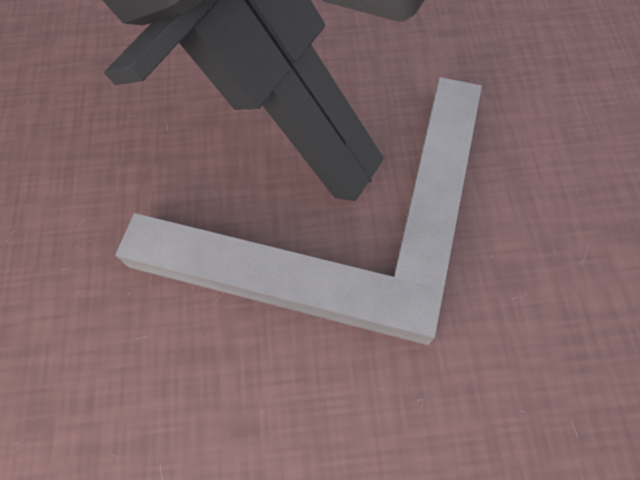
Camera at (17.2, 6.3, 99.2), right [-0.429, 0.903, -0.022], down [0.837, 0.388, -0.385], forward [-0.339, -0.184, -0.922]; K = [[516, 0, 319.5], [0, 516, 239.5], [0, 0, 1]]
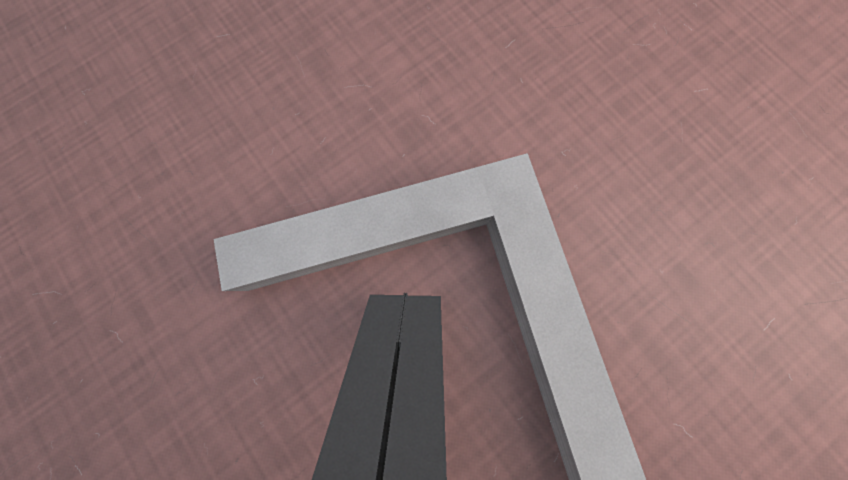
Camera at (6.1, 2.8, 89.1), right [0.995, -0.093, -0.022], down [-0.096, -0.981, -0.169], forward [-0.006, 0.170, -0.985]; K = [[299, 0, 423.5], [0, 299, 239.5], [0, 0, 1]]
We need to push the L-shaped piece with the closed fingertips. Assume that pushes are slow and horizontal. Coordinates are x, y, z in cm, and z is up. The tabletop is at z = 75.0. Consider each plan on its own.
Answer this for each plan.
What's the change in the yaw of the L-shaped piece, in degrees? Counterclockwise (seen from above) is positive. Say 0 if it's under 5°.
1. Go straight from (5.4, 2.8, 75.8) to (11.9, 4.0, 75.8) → 0
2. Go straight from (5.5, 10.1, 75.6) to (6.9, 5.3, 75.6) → 0
